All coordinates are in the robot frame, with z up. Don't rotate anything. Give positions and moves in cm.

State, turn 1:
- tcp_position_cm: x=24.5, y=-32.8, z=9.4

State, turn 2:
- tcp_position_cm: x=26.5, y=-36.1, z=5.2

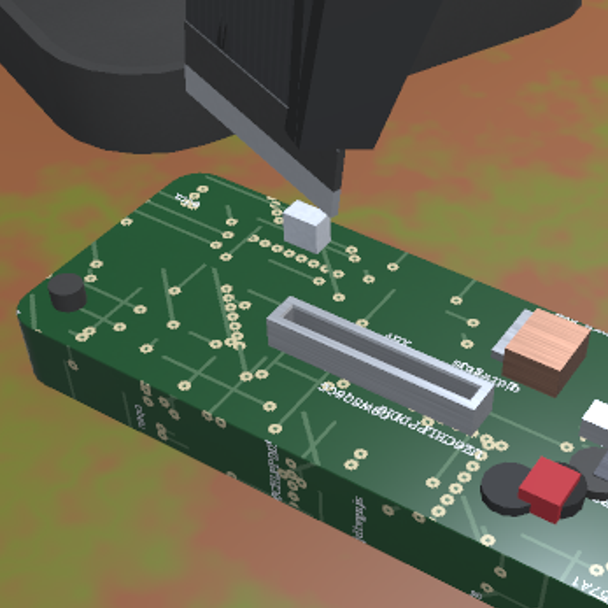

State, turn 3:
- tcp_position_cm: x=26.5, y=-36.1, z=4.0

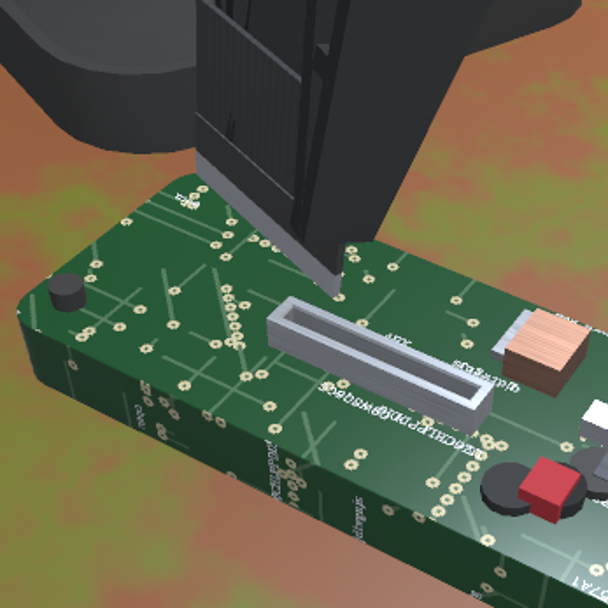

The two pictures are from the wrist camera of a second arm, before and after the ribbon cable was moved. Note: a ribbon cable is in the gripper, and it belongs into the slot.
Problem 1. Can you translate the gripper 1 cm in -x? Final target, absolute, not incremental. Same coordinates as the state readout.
x=25.5, y=-36.1, z=4.0
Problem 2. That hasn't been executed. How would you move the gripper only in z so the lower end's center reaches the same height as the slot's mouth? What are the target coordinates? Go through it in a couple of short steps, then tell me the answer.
Now at x=26.5, y=-36.1, z=4.0
Move by x=0.0, y=0.0, z=-1.2
x: 26.5 + 0.0 = 26.5
y: -36.1 + 0.0 = -36.1
z: 4.0 - 1.2 = 2.8
Answer: x=26.5, y=-36.1, z=2.8
